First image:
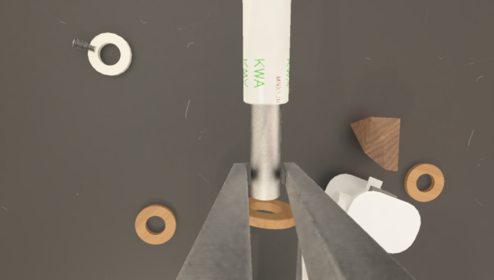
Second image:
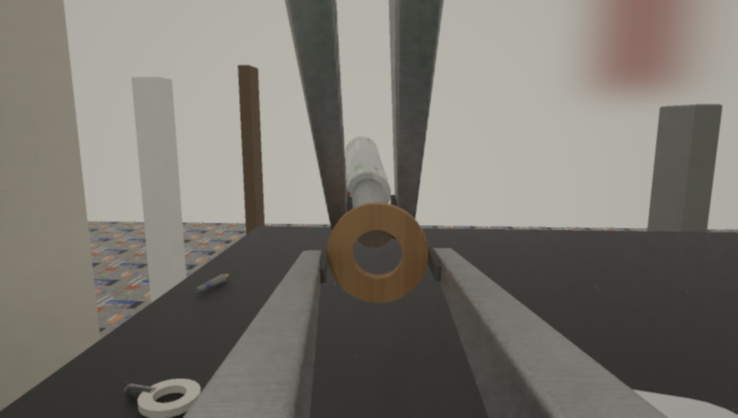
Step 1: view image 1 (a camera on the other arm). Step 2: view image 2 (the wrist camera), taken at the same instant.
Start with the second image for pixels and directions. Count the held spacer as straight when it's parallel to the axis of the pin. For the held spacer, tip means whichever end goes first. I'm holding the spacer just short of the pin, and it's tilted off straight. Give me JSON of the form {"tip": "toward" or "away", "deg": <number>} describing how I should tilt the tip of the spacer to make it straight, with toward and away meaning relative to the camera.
{"tip": "toward", "deg": 8}
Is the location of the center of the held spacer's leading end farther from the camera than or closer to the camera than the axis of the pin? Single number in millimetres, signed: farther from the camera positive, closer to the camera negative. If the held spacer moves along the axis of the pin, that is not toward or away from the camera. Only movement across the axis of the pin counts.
+4.9
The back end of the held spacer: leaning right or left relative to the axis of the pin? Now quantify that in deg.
6° left
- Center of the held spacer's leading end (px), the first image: (265, 207)
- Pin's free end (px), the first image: (265, 194)
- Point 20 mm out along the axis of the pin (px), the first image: (264, 229)
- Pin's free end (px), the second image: (374, 228)
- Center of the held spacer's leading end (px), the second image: (377, 251)
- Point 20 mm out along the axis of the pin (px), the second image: (377, 249)
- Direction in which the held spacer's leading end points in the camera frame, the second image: [0.08, -0.19, 0.98]
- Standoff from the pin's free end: 9.9 mm
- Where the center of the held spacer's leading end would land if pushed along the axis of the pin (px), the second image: (376, 240)
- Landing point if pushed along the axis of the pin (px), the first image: (265, 190)
